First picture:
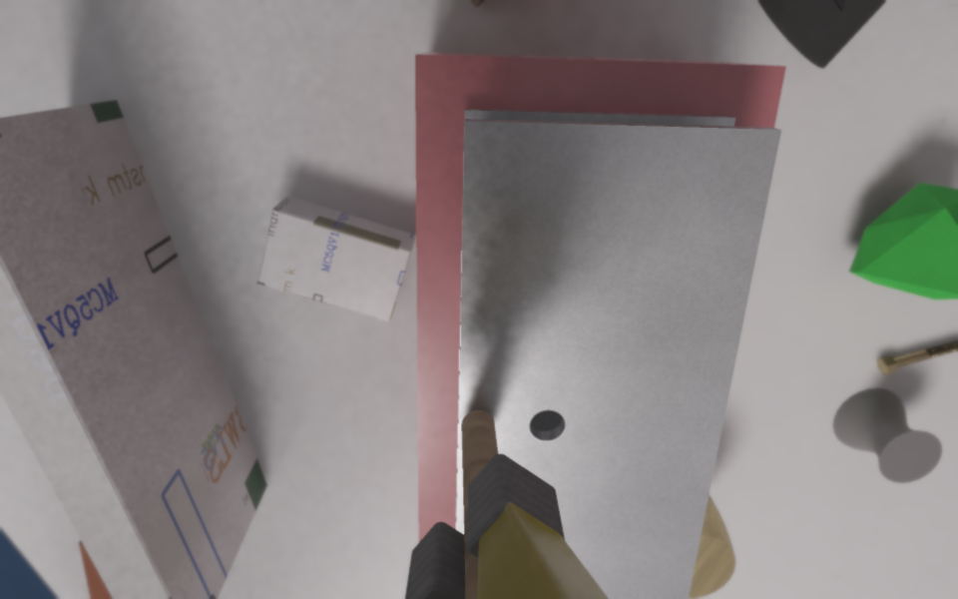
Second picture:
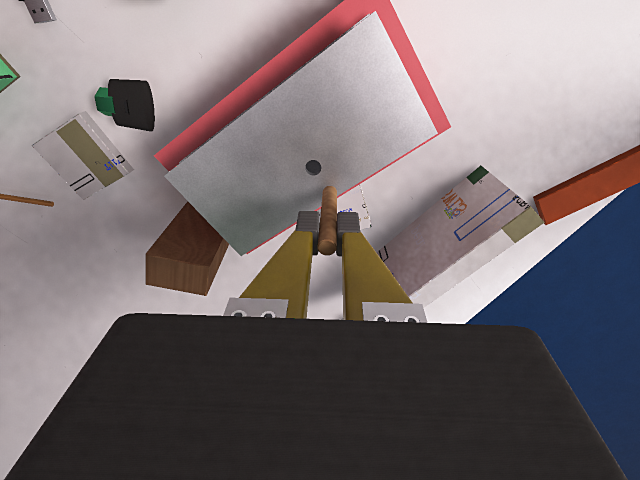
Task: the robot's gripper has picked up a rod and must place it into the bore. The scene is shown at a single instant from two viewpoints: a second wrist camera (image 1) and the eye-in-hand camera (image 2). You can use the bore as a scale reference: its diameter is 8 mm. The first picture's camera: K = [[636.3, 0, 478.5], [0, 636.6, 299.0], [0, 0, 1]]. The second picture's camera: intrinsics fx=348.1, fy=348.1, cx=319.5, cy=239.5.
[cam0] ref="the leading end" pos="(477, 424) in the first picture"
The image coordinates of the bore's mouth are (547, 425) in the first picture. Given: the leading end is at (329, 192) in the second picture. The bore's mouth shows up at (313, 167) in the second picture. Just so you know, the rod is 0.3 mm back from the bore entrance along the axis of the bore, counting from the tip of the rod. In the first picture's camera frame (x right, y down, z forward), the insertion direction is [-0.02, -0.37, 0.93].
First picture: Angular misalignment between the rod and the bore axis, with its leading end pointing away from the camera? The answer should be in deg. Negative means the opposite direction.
+2.1
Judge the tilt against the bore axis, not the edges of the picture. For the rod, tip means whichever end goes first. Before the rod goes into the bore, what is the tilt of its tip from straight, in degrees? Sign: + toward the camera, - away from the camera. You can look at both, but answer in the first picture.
-2.1°
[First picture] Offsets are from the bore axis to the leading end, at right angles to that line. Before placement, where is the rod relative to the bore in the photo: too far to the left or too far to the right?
It's too far to the left.
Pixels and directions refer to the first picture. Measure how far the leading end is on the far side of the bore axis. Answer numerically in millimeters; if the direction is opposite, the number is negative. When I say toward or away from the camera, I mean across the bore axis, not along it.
-2.8
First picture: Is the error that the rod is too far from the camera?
No
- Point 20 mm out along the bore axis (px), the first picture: (560, 483)
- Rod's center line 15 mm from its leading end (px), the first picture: (480, 463)
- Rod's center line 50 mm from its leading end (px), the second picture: (327, 243)
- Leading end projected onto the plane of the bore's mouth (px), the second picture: (329, 191)
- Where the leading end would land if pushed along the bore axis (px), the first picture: (477, 423)
